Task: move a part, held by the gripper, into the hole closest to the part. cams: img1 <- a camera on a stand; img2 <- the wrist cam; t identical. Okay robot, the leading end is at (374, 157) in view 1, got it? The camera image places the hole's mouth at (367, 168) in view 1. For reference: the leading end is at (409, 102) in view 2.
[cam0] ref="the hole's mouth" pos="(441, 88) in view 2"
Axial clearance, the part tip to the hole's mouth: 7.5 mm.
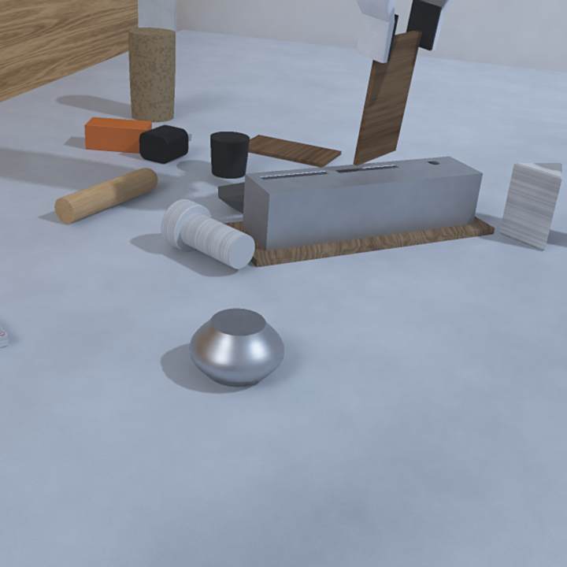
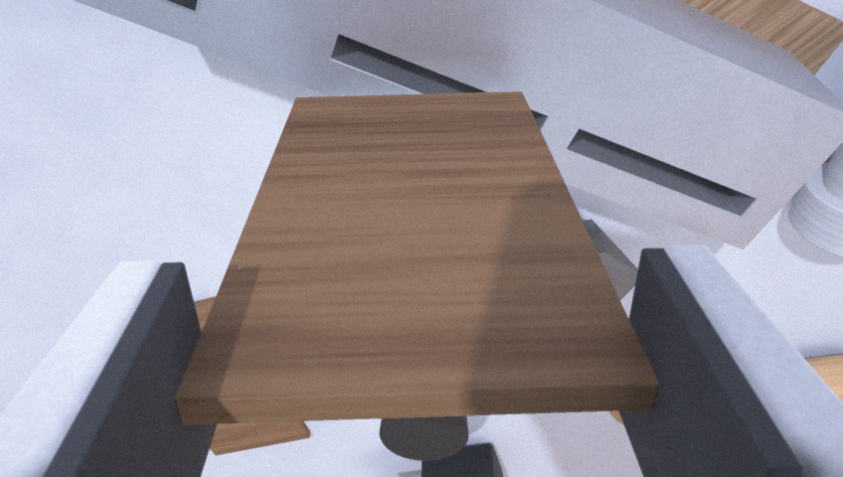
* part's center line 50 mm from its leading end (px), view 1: (388, 91)
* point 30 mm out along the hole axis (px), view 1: (372, 128)
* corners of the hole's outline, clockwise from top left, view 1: (335, 170), (394, 165), (399, 167), (339, 172)
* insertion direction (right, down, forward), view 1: [-0.07, 0.89, 0.45]
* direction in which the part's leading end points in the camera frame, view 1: [-0.12, 0.83, 0.55]
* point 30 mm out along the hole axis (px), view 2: (442, 158)
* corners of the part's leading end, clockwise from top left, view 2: (296, 97), (521, 91), (520, 107), (298, 113)
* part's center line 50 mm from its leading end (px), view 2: (412, 215)
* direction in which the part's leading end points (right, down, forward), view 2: [-0.03, -0.52, 0.85]
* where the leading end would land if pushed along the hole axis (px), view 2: (410, 87)
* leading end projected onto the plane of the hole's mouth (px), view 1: (373, 167)

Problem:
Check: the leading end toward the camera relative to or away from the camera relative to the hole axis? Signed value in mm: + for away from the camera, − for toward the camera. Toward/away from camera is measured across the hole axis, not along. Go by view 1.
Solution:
+5.6

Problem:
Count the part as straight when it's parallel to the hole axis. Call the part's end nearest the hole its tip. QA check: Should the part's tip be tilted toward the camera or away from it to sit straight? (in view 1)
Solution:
The tip should be tilted 6° toward the camera.

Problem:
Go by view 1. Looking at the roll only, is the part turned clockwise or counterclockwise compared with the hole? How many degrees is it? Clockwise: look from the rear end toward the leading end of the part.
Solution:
counterclockwise, 23°

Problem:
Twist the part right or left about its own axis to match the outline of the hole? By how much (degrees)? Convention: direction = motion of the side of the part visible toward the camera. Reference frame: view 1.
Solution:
left, 23°

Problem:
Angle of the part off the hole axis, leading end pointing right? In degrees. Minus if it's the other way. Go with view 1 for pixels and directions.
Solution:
-4

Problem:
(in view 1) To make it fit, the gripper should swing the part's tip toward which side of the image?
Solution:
Right

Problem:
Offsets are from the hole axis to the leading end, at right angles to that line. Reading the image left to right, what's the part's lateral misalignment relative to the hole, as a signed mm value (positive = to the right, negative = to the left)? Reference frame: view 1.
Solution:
+4.3 mm

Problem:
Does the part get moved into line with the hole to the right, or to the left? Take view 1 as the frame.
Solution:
left

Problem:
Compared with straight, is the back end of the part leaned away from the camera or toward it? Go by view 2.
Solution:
Toward the camera

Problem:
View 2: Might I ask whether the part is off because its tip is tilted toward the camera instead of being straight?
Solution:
No
